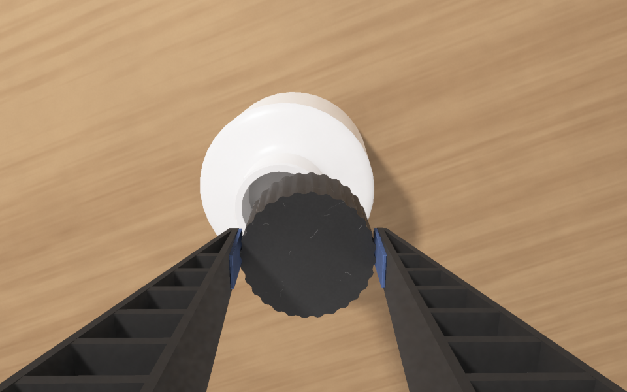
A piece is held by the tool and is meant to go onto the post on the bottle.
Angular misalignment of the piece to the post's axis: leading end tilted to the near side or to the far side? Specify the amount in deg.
1° to the far side

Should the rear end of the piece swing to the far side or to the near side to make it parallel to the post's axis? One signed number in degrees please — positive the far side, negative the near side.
+1

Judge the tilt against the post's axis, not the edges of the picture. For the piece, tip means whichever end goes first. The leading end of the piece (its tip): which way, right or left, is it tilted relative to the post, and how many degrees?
Left, 3°

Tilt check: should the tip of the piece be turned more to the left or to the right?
right

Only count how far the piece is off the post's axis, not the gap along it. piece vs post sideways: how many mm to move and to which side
12 mm, left

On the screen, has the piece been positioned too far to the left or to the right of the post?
It has been positioned too far to the right.

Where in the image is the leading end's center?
(308, 230)

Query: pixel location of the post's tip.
(280, 209)

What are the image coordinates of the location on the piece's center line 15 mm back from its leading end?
(308, 245)

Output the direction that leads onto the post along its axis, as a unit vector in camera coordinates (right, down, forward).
[0.03, -0.29, 0.96]

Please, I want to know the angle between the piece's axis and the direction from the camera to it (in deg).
21

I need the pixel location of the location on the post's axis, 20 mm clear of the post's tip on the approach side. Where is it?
(275, 226)

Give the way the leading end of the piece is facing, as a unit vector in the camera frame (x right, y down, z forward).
[-0.02, -0.29, 0.96]

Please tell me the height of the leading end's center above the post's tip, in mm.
20

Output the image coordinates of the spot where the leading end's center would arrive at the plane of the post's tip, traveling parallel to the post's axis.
(310, 213)
